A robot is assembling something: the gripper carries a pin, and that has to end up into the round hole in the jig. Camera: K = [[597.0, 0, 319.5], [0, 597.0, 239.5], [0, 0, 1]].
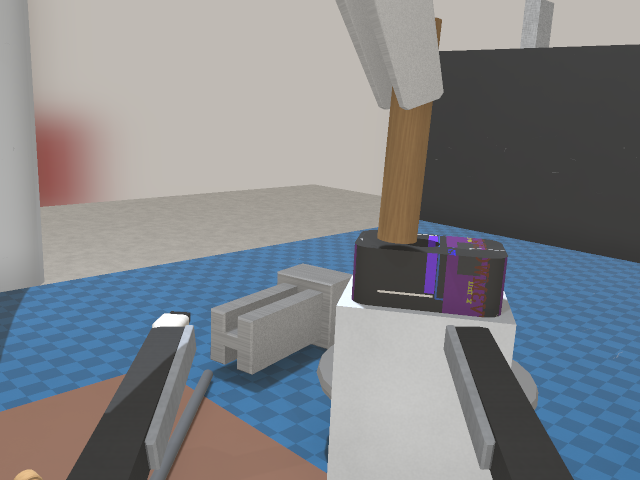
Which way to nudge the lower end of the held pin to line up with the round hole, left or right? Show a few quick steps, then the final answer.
Tip at (396, 239), round hole at (420, 242)
Gap along the axis ≈ 2.6 mm
Pushed straight in, it lands at (396, 248)
Its miss has a component of 24.1 px left
Scale that way ≈ 3.58 px/mm
Offset = 24.1 / 3.58 = 6.7 mm
Answer: right
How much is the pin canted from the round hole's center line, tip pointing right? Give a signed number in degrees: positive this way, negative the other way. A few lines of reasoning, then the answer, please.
Tip at (396, 239)
30 mm back along its center line: (408, 128)
If it were straight, that would be at (405, 128)
The difference has a component of 3.5 px right
At about 3.83 px/mm, that's 3.5 / 3.83 = 0.9 mm
Its rear end leans asin(0.9 / 30) = 2° that way, so its tip points left
Answer: -2
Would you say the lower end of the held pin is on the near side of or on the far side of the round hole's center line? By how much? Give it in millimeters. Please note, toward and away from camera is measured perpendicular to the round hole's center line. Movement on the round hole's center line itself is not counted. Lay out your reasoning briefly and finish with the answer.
Tip at (396, 239), round hole at (420, 242)
Gap along the axis ≈ 2.6 mm
Pushed straight in, it lands at (396, 248)
Its miss has a component of 7.7 px to the near side
Scale that way ≈ 0.77 px/mm
Offset = 7.7 / 0.77 = 10.0 mm
Answer: near side, 10.0 mm
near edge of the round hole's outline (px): (420, 246)
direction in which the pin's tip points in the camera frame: [-0.08, 0.97, 0.22]
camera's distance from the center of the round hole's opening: 17.6 cm
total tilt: 2 degrees
